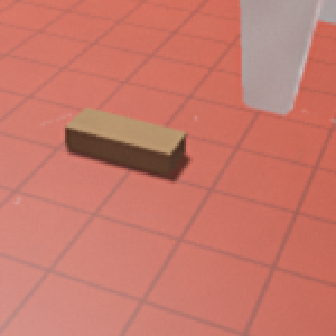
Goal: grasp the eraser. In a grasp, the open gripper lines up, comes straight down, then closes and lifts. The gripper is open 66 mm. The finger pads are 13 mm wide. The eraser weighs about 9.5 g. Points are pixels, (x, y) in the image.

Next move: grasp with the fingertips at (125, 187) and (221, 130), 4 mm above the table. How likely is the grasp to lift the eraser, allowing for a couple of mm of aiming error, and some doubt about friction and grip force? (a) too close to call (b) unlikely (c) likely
a
